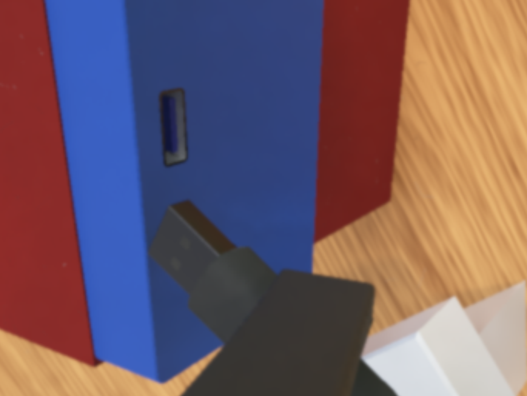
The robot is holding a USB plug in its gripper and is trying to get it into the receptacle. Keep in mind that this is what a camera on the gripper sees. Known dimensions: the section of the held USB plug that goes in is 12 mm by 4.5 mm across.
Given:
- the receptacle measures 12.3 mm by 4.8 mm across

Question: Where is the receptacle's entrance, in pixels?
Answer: (173, 127)

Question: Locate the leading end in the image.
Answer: (167, 225)

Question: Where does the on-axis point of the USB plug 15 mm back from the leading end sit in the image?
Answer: (229, 288)

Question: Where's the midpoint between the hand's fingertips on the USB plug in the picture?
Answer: (324, 366)

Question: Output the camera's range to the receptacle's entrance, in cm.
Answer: 14.2 cm

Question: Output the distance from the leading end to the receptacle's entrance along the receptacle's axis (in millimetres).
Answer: 7.3 mm

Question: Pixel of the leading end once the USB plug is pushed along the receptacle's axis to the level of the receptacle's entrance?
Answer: (131, 213)

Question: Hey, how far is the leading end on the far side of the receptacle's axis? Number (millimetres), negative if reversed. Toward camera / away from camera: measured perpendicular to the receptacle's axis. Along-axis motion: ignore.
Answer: -3.6

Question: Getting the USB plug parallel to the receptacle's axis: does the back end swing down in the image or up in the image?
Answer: up

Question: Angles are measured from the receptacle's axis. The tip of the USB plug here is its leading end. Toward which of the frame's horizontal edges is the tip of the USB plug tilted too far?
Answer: Toward the top edge

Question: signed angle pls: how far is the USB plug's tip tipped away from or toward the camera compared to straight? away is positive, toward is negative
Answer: -10°

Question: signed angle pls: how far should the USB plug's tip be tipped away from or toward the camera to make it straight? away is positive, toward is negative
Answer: +10°
